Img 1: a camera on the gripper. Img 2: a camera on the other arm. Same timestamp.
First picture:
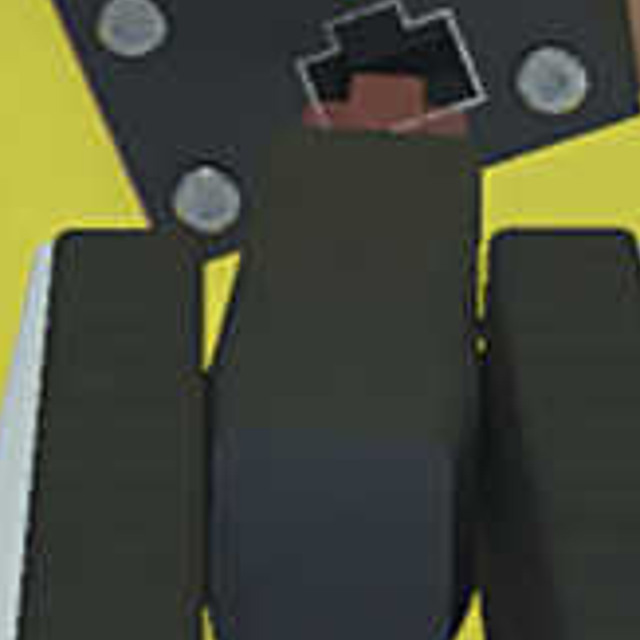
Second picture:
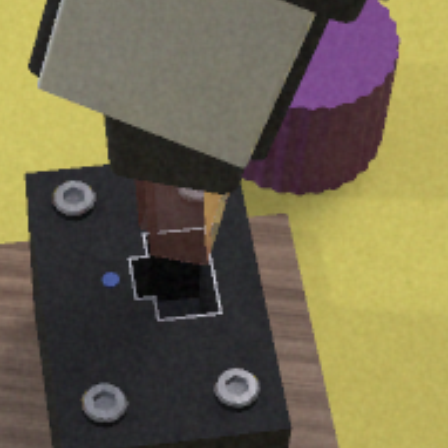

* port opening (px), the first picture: (390, 80)
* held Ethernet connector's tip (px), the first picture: (386, 147)
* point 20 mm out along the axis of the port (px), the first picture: (374, 199)
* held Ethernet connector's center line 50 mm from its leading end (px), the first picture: (335, 513)
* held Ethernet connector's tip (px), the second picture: (191, 221)
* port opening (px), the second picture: (181, 273)
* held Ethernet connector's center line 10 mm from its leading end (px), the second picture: (188, 167)
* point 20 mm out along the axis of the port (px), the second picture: (187, 171)
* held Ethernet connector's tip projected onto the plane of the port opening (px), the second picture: (188, 272)
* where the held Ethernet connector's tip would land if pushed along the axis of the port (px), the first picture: (394, 89)
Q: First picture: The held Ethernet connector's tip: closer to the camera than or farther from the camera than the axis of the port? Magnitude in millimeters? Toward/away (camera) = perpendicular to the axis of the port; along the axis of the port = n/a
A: farther, 0.7 mm
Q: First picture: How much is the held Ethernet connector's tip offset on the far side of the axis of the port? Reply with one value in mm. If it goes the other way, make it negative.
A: 0.7
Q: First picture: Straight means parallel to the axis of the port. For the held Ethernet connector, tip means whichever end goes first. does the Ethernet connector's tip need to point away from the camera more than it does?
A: no
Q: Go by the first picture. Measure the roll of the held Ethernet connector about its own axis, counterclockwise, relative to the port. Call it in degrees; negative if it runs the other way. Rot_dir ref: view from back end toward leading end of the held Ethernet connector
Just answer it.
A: -23
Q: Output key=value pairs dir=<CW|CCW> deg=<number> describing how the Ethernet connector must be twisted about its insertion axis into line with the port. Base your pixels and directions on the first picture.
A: dir=CCW deg=23
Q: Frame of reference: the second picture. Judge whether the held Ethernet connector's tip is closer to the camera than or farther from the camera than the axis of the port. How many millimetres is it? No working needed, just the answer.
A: farther, 0.1 mm
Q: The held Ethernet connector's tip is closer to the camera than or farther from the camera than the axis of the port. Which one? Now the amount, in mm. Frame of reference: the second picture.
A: farther, 0.1 mm
